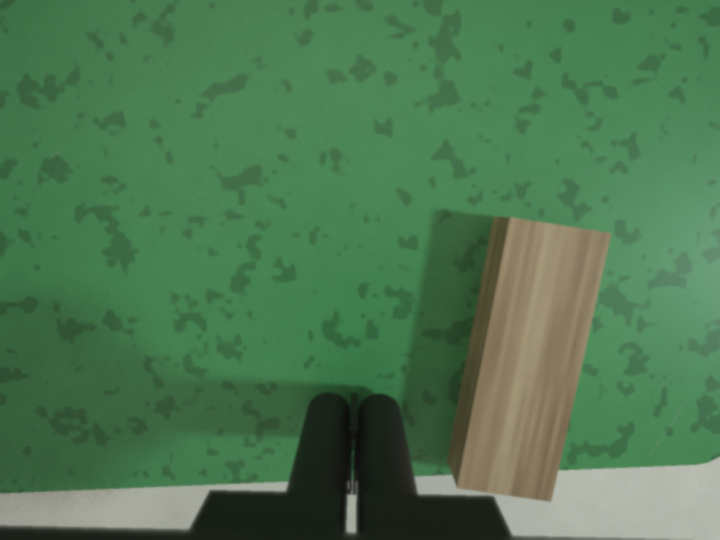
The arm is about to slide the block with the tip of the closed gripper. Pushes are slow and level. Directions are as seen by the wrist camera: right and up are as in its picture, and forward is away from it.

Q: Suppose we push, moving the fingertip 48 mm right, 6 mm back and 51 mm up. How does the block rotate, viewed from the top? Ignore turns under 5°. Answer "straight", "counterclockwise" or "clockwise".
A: clockwise
